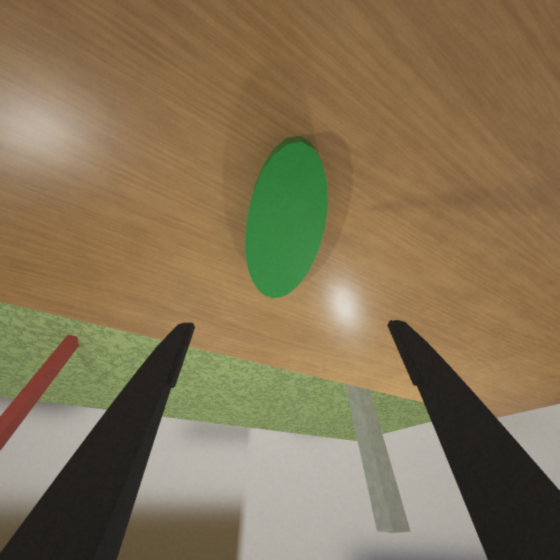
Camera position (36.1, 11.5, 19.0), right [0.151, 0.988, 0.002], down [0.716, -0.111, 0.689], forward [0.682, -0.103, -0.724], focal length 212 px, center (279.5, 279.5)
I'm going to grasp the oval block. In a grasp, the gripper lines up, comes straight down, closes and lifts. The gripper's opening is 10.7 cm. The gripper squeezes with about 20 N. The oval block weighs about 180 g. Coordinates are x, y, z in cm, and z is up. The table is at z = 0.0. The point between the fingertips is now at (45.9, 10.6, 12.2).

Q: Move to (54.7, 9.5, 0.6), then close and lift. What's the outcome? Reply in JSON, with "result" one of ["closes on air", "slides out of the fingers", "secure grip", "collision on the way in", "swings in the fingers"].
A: {"result": "slides out of the fingers"}

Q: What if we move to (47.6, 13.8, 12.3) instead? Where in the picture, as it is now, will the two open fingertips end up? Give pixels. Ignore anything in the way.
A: (257, 338) and (439, 336)

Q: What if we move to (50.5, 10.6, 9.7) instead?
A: (228, 331) and (364, 330)

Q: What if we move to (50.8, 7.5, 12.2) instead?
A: (182, 366) and (329, 365)

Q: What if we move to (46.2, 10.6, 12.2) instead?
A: (196, 326) and (386, 324)

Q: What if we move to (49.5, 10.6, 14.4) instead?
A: (209, 390) and (390, 389)

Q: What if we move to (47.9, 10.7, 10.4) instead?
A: (216, 318) and (373, 316)

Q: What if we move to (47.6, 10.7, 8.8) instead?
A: (218, 298) and (367, 296)

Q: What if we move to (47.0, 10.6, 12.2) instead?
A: (202, 335) and (384, 333)
